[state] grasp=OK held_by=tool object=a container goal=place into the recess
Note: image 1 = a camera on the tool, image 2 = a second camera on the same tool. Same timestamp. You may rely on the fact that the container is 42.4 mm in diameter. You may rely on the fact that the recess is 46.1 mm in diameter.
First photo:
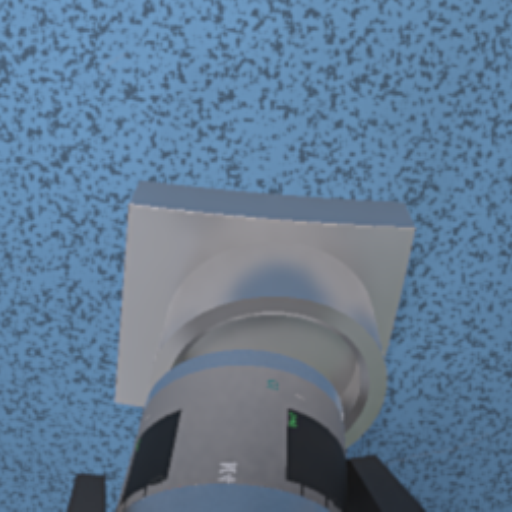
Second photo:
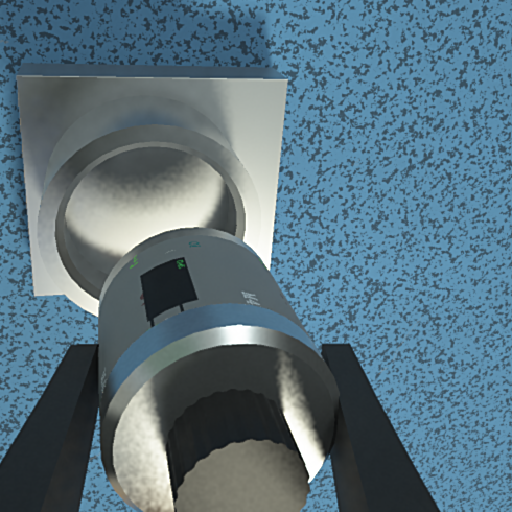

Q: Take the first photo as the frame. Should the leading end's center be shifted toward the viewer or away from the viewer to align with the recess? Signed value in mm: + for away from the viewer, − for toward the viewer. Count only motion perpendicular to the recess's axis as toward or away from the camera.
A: 10.3
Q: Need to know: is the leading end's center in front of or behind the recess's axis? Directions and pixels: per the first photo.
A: In front
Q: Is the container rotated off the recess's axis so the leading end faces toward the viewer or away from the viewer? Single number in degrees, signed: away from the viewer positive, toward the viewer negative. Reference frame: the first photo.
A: -4
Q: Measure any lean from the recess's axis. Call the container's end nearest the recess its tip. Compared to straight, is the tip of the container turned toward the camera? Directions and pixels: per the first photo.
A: Yes
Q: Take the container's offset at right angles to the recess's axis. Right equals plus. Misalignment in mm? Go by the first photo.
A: -5.4 mm
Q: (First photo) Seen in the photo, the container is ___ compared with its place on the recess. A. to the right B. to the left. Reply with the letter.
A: B
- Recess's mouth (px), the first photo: (268, 393)
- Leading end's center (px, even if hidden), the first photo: (243, 414)
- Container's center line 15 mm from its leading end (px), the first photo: (238, 464)
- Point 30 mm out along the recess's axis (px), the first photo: (264, 475)
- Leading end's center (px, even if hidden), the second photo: (187, 305)
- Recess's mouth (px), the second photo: (153, 231)
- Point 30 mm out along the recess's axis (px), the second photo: (166, 293)
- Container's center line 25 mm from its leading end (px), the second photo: (205, 365)
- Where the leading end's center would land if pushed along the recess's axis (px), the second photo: (176, 262)
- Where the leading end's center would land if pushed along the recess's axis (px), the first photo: (247, 361)
